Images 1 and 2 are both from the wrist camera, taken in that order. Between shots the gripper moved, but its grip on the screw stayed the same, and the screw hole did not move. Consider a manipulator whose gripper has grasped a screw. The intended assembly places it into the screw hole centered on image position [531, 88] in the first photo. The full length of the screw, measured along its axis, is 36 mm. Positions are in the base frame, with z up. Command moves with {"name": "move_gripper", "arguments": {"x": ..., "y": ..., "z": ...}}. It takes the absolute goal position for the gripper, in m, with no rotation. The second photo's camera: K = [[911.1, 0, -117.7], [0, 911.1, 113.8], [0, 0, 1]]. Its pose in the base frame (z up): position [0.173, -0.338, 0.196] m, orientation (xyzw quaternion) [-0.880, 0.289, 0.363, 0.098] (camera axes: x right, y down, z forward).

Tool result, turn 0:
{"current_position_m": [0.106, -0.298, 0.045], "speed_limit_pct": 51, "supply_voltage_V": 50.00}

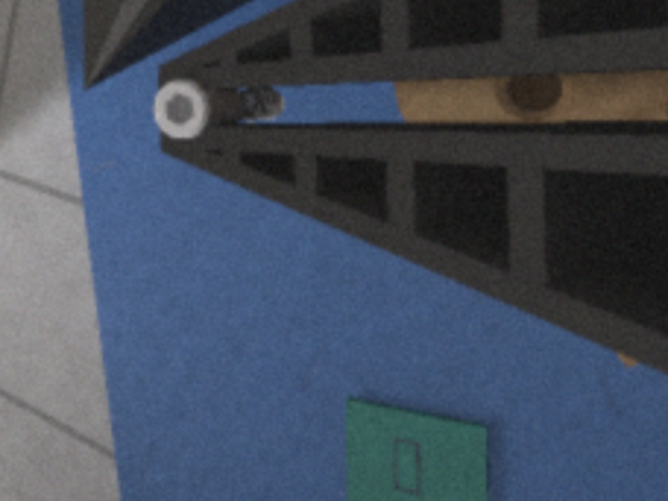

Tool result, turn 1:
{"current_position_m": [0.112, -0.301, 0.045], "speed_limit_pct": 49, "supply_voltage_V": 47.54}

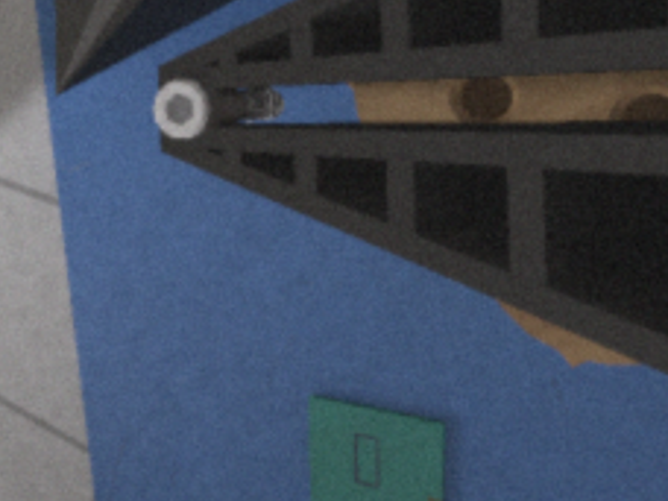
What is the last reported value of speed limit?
49%
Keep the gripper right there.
{"name": "move_gripper", "arguments": {"x": 0.112, "y": -0.301, "z": 0.045}}
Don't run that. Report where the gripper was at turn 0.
[0.106, -0.298, 0.045]
